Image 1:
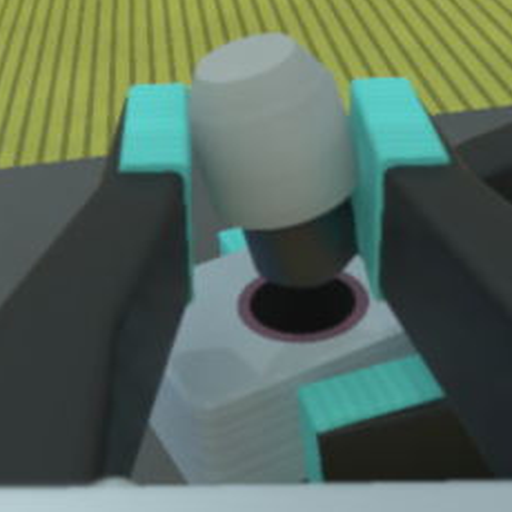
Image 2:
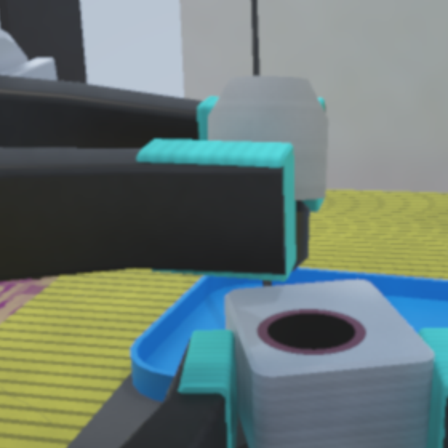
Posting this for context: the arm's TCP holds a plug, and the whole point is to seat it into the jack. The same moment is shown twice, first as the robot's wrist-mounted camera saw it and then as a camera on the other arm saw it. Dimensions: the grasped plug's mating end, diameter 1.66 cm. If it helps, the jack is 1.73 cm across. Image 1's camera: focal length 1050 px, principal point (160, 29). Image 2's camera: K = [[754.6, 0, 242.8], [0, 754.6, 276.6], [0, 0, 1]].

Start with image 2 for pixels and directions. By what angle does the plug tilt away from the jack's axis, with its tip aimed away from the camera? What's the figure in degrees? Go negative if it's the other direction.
-10

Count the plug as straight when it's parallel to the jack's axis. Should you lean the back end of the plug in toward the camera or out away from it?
toward

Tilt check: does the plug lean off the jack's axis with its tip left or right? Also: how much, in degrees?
left, 2°

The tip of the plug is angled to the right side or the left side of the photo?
It is angled to the left side.
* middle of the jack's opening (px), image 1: (302, 301)
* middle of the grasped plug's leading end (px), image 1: (311, 263)
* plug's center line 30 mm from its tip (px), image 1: (255, 88)
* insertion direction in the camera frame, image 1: [0.13, 0.93, 0.34]
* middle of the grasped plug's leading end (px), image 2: (264, 268)
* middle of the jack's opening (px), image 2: (311, 330)
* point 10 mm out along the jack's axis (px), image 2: (311, 283)
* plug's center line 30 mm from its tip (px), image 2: (268, 107)
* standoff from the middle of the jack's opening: 12.8 mm
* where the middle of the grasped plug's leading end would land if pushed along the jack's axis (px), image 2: (265, 329)
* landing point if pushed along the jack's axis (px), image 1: (318, 334)

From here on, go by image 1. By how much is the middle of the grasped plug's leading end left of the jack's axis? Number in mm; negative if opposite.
-2.0

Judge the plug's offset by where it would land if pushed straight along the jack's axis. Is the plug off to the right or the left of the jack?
It's off to the right.
